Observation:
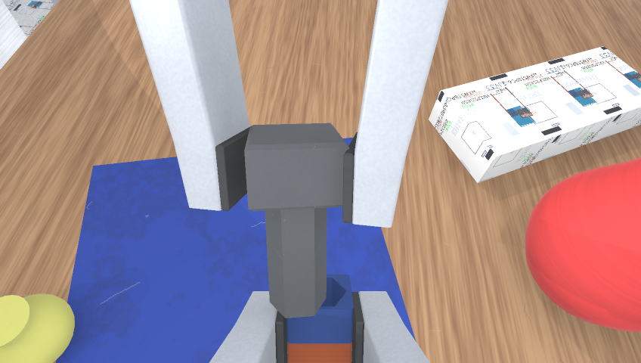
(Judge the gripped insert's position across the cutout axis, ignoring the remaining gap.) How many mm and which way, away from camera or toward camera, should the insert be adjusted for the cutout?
7.3 mm away from the camera.
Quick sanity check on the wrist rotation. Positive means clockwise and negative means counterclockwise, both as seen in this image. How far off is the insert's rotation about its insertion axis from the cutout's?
-7°
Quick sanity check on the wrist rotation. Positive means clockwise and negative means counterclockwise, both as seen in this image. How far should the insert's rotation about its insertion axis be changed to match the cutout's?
7°
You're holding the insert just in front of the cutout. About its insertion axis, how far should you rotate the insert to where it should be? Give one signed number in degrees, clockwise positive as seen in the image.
+7°
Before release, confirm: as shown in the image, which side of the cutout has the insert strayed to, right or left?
Left
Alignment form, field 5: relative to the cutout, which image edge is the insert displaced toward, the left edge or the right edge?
Left edge
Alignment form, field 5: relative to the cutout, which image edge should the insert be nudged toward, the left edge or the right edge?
Right edge
